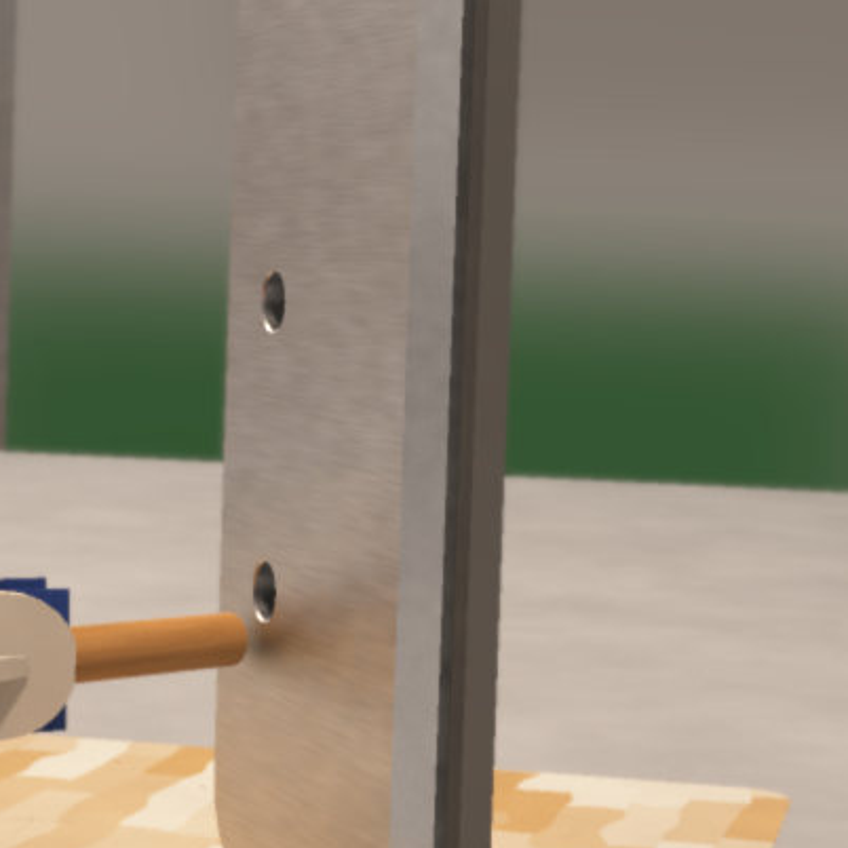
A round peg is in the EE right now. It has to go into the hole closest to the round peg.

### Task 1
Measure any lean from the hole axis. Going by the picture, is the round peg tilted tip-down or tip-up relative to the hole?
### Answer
tip-up
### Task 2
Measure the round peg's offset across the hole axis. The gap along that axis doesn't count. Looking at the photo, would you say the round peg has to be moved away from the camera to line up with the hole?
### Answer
No
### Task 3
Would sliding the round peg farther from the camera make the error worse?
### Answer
Yes
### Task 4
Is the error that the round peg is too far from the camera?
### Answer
Yes
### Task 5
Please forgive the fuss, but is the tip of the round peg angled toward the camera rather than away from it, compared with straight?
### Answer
No
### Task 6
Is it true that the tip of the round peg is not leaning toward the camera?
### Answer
Yes
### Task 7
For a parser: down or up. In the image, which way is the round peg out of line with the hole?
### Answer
down
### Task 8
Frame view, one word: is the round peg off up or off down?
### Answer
down
